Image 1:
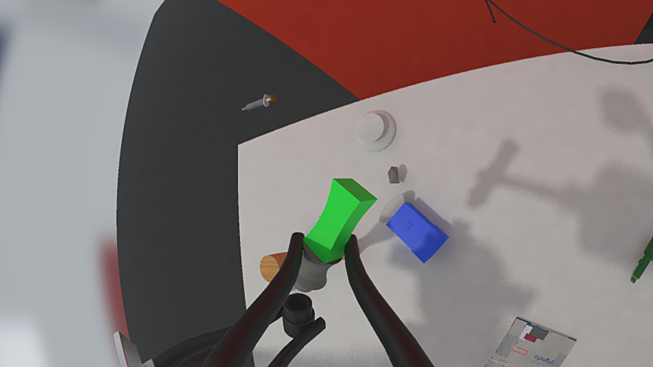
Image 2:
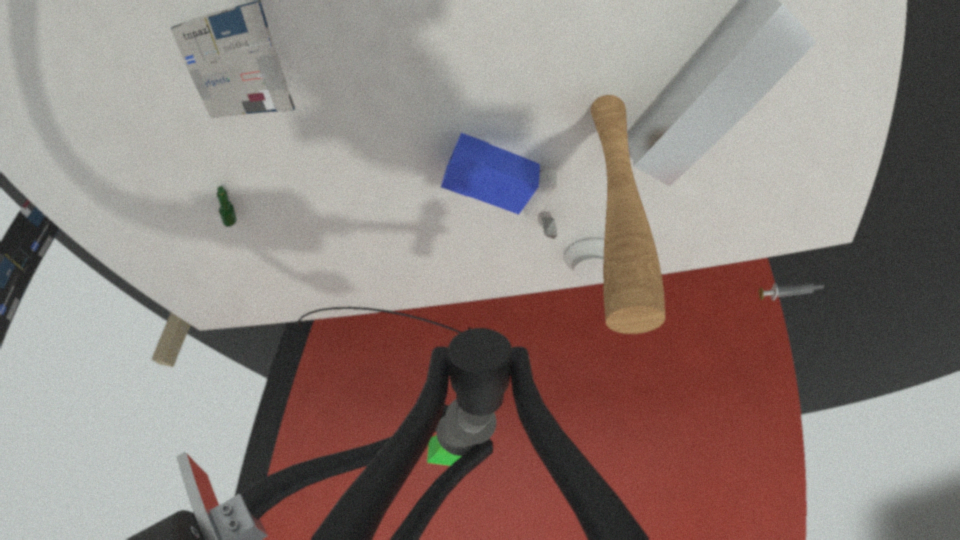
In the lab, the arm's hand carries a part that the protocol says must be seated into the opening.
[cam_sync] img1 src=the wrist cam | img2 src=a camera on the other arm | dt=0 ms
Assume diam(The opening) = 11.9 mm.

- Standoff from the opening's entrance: 13.6 mm
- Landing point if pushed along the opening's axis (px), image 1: (303, 301)
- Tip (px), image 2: (477, 412)
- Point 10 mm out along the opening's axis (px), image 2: (479, 414)
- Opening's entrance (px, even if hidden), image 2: (479, 397)
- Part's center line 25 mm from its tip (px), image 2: (461, 432)
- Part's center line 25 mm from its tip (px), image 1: (321, 251)
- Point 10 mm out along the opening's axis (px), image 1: (297, 290)
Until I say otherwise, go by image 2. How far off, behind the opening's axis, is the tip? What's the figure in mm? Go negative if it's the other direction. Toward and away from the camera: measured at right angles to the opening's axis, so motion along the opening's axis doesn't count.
3.3
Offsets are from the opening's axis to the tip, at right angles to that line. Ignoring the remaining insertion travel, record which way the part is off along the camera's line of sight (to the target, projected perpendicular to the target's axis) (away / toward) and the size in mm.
Away, 3.3 mm
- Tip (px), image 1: (302, 284)
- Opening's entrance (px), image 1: (297, 302)
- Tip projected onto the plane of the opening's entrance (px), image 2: (476, 389)
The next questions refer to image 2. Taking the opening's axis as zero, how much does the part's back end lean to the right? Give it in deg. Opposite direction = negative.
-16
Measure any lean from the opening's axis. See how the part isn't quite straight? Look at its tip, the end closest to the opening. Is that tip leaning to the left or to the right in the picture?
Right
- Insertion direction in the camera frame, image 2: [0.00, -0.84, -0.55]
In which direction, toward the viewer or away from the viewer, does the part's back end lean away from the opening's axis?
Away
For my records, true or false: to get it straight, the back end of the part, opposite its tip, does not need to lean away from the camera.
True
